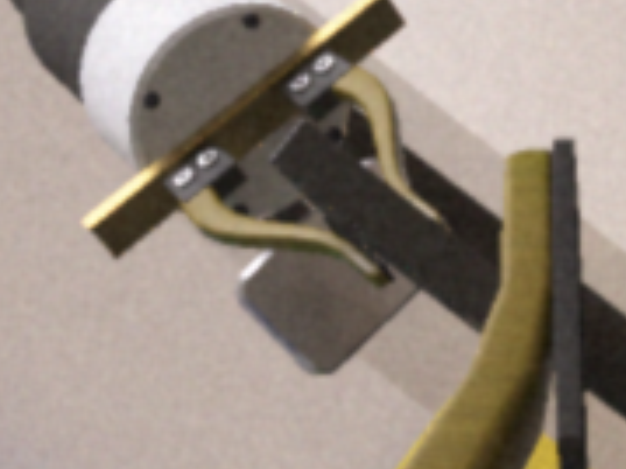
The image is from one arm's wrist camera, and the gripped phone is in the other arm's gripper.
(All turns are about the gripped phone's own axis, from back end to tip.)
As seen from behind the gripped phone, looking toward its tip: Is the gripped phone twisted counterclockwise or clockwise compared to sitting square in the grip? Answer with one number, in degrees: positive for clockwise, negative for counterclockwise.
+11
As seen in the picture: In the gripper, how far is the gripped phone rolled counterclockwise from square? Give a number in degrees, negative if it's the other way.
+11
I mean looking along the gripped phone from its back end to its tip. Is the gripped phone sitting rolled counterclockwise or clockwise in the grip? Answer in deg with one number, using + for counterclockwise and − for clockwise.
-11
